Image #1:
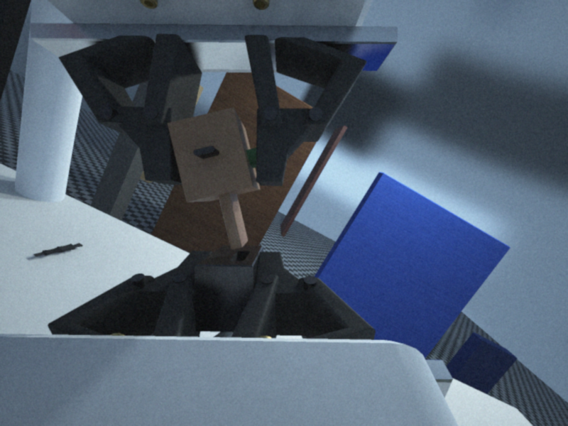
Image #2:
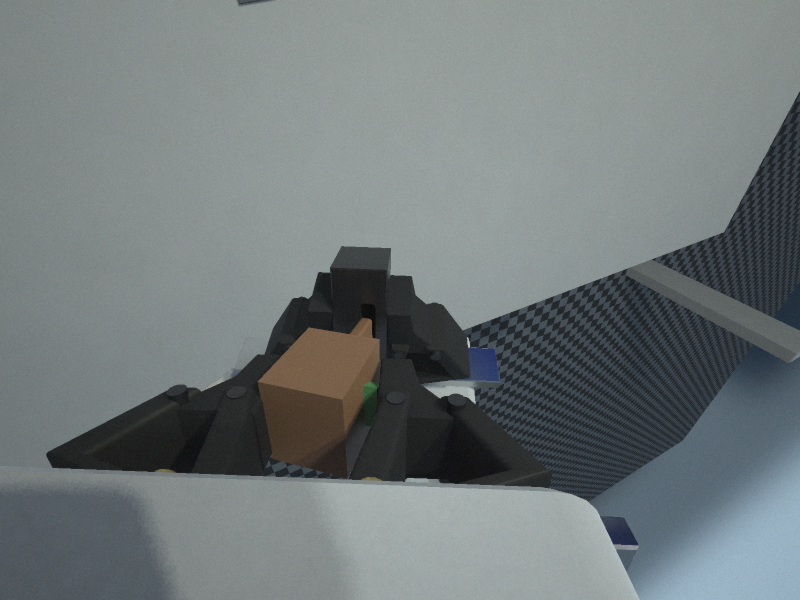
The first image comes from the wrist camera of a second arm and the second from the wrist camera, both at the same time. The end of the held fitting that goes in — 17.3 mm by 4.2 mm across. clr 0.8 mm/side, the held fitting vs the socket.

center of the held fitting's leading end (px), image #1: [240, 244]
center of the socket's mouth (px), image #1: [240, 255]
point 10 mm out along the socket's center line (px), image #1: [240, 231]
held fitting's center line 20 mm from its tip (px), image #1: [228, 195]
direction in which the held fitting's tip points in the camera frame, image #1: [0.23, 0.97, 0.05]
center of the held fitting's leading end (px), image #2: [367, 337]
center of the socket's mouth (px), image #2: [367, 325]
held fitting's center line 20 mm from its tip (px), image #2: [346, 369]
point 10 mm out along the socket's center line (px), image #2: [364, 339]
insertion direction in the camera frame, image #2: [0.03, -0.45, 0.89]
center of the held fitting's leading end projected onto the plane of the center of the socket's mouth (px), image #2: [368, 330]
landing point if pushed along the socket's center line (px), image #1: [240, 256]
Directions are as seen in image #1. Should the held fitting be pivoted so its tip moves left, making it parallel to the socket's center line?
yes
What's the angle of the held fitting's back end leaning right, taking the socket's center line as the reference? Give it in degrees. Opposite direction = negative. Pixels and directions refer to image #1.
-13.4
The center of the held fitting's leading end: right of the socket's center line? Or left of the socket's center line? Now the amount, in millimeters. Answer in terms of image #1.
0.1 mm left
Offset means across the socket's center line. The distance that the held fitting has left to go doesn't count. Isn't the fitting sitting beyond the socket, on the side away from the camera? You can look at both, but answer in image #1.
No
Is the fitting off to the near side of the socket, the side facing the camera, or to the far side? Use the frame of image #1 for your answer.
near
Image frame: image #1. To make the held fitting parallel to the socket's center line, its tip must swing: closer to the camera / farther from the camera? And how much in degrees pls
2.5° farther
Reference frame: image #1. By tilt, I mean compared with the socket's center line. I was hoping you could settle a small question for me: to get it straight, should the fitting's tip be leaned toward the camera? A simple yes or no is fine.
No
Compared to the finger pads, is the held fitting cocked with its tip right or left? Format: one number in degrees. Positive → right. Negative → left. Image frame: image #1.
13.6
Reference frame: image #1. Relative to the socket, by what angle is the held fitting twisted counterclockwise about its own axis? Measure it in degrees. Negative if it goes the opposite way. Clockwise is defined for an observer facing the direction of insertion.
0.8
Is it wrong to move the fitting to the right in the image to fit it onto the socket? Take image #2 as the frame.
Yes
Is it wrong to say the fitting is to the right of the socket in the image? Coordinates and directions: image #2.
No
